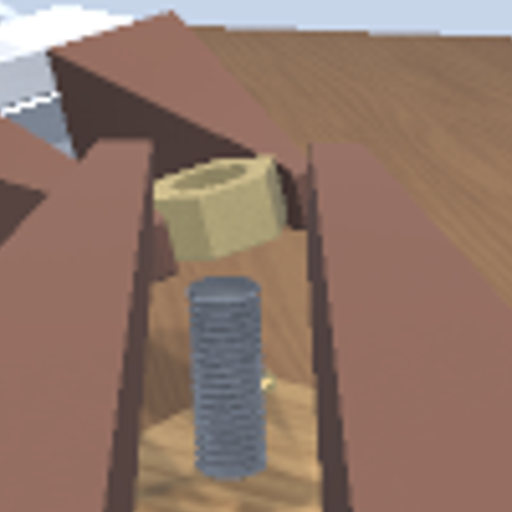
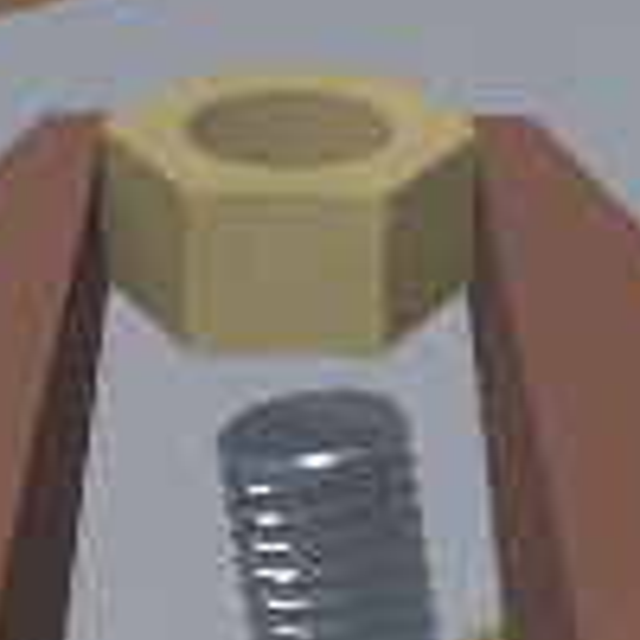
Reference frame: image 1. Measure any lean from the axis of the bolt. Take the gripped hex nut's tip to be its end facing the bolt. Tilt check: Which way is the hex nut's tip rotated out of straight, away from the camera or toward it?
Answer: The tip is rotated 3° toward the camera.
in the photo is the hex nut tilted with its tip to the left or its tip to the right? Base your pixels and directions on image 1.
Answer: right
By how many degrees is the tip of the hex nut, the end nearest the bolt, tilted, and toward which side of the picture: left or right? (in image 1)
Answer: 11° to the right
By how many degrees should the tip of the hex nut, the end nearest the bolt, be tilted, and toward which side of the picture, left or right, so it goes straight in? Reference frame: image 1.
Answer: 11° to the left
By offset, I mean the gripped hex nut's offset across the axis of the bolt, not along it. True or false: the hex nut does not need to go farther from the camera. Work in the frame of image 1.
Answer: False
